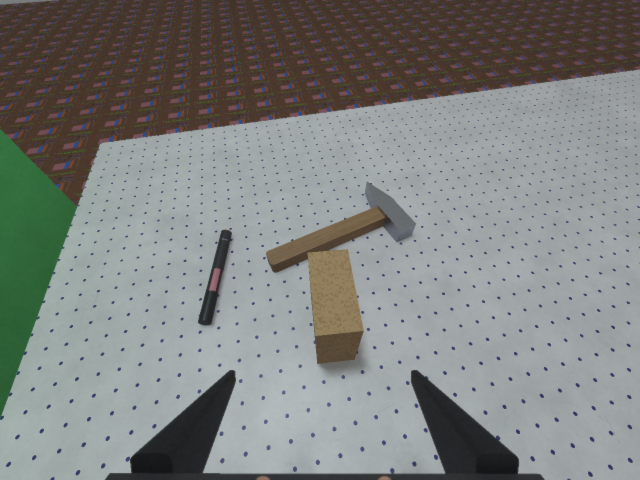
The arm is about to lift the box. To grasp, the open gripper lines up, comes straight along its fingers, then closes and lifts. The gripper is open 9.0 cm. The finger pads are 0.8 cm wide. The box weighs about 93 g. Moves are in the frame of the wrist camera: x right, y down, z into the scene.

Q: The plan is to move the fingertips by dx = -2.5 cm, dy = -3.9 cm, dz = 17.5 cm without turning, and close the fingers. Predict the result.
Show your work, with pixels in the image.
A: Open fingertips: (258, 267) and (338, 267)
Their height above the table: 7.4 cm
Way in: a finger hits the box at (343, 279).
Answer: A finger hits the box on the way in.
